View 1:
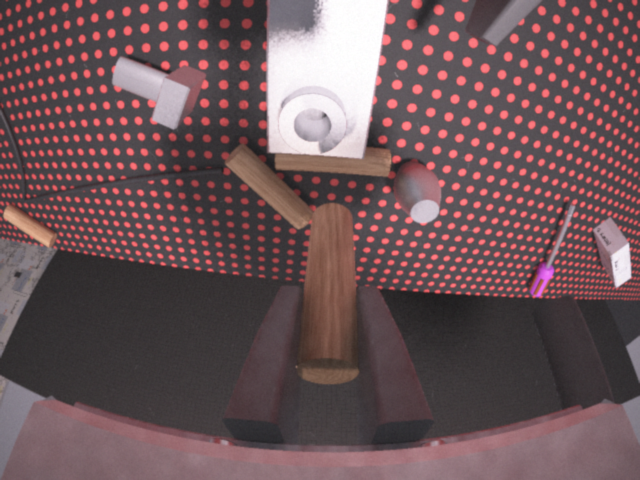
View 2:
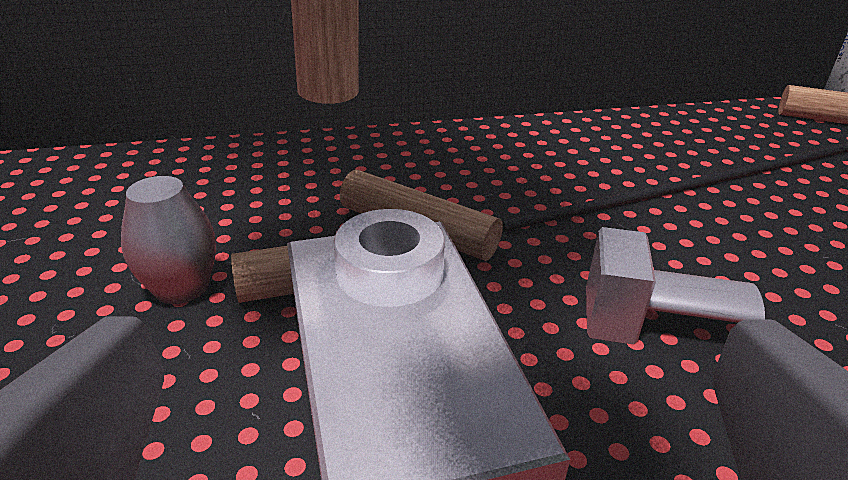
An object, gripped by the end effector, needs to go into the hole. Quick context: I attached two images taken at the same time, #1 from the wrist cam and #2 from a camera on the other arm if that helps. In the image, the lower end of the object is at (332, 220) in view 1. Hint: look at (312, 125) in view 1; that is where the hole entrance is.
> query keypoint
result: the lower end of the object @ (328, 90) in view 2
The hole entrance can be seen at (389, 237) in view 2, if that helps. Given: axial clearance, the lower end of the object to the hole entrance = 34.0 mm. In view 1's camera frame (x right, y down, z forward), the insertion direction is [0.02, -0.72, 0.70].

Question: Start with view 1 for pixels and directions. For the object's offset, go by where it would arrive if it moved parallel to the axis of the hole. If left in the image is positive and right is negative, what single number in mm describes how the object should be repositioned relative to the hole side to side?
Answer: +10 mm

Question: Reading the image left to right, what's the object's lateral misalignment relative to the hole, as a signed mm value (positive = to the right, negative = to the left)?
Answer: +10 mm

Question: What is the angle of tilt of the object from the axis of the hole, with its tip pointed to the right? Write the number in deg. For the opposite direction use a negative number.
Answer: 1

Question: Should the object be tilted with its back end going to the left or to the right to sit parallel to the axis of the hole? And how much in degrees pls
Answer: right, 1°

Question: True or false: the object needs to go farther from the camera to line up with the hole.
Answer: False

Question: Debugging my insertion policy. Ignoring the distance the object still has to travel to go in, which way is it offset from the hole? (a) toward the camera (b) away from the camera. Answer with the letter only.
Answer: b

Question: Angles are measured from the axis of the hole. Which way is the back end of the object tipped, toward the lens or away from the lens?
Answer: Toward the lens

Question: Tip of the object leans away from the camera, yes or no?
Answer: Yes

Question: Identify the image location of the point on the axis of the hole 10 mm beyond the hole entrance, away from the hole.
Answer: (311, 135)

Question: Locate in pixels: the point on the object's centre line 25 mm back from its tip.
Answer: (330, 263)

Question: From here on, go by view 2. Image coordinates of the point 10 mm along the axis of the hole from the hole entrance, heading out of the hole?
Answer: (389, 207)

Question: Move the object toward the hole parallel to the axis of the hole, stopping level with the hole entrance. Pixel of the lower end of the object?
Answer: (336, 196)

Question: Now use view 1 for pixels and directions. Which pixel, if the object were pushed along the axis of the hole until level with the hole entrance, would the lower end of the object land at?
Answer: (331, 174)

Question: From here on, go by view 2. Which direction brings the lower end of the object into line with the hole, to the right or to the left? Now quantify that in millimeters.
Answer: right, 15 mm

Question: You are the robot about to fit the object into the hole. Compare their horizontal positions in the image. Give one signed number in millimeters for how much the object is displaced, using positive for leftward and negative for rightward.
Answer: +15 mm
